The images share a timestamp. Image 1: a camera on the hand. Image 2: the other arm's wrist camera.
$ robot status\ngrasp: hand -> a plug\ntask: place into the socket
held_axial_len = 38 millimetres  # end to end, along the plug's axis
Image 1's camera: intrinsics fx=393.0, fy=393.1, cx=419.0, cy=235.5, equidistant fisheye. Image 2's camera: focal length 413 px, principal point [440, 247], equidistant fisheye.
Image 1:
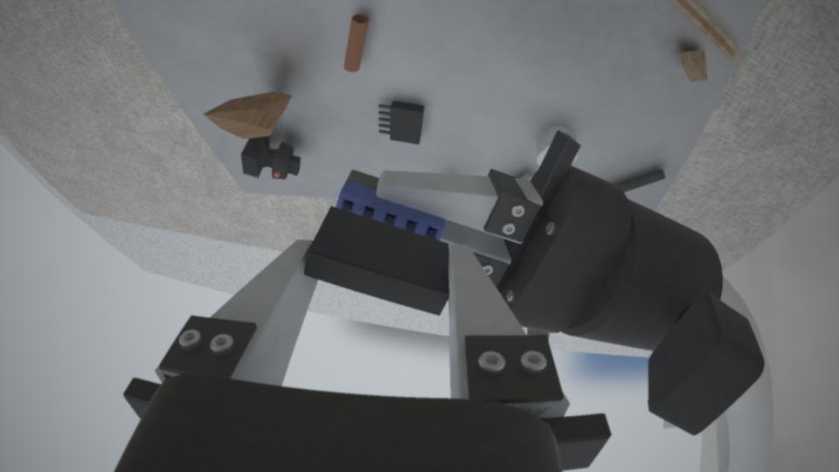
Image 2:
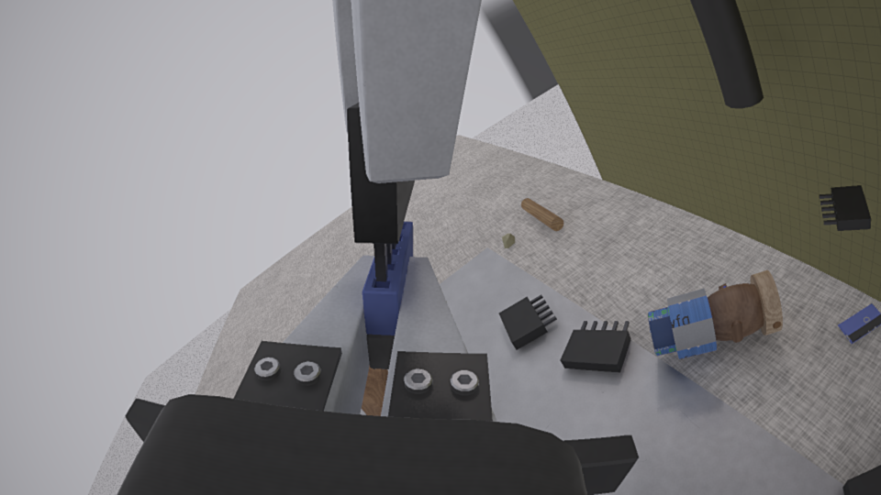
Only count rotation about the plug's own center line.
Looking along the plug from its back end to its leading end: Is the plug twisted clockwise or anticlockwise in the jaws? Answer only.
clockwise
